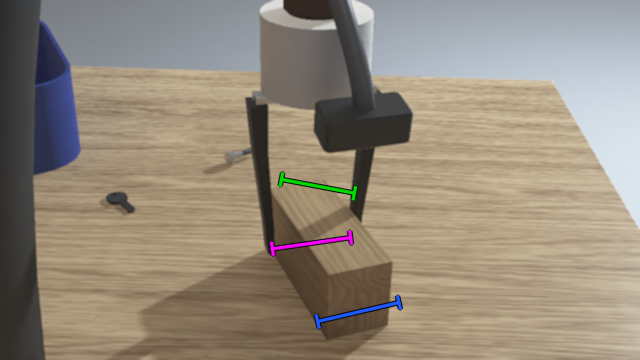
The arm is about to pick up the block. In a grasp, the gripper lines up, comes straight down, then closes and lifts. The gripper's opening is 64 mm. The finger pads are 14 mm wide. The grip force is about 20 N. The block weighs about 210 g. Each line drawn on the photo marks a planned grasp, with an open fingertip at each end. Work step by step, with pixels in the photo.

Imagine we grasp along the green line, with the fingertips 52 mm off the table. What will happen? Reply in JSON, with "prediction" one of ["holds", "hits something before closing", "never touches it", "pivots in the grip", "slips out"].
Open fingertips: (281, 179) and (354, 193)
Way in: clear.
The fingers overlap it by 5 mm from their tips.
They meet a corner or a slope.
That's too steep for friction to hold.
Answer: {"prediction": "slips out"}
